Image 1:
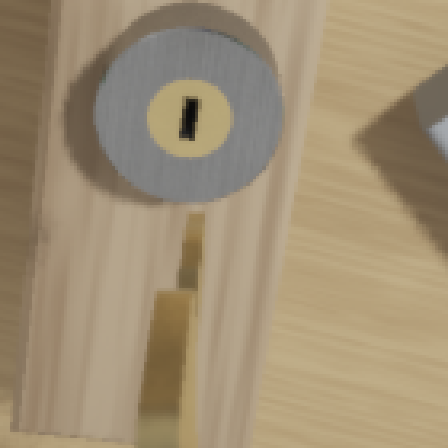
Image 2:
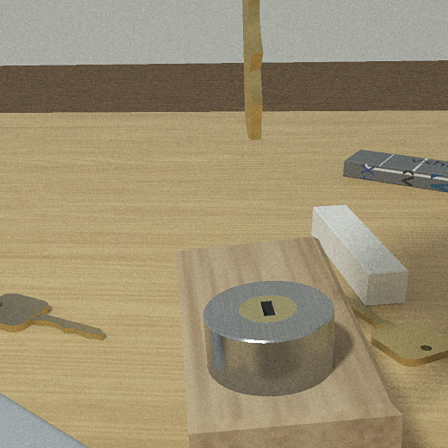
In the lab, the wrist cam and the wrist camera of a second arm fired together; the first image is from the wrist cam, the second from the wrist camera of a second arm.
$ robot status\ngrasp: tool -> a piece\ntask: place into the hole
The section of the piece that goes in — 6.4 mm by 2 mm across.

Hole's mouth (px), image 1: (189, 118)
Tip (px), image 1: (196, 221)
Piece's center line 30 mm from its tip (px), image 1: (180, 371)
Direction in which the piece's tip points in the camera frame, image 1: [0.00, -0.33, 0.94]
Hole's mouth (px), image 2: (267, 308)
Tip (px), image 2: (254, 138)
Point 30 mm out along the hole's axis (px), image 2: (261, 173)
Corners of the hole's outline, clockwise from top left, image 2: (260, 302), (271, 300), (275, 315), (264, 316)
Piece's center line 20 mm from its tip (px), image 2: (252, 27)
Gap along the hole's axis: 37.8 mm
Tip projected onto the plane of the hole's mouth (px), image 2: (264, 314)
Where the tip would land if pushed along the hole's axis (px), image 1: (199, 104)

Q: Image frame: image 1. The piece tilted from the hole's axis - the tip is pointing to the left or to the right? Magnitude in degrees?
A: Right, 2.0 degrees

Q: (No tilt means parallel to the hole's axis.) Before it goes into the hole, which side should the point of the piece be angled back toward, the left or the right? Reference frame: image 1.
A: It should be angled back toward the left.

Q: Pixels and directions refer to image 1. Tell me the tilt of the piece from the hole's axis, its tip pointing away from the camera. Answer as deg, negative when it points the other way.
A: -0.7

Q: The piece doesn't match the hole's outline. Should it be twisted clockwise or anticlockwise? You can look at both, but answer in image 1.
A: clockwise

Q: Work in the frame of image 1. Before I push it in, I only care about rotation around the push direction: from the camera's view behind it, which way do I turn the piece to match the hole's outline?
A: Clockwise

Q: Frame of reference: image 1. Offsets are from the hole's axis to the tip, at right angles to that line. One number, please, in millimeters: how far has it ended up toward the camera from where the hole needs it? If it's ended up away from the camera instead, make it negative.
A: +2.4 mm

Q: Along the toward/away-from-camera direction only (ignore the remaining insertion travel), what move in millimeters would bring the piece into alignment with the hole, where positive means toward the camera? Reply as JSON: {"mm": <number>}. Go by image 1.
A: {"mm": -2.4}
